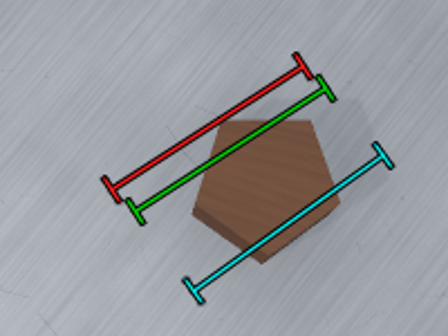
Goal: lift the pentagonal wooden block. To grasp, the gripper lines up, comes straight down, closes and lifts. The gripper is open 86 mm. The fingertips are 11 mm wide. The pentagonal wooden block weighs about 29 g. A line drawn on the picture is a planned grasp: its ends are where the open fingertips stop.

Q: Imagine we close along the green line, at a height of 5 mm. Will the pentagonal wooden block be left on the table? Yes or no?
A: Yes
